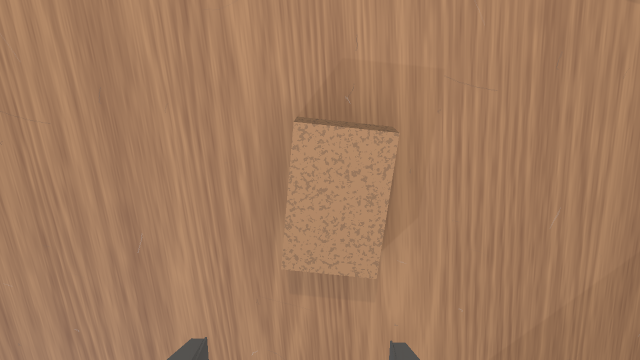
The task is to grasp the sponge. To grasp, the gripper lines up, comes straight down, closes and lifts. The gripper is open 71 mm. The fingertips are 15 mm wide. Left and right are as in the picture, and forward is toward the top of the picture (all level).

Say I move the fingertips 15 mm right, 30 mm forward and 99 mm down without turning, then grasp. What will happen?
It's held firmly, and lifts cleanly.

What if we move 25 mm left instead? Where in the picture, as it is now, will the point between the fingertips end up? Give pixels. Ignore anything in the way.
(235, 354)

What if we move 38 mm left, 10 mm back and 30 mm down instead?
(222, 329)
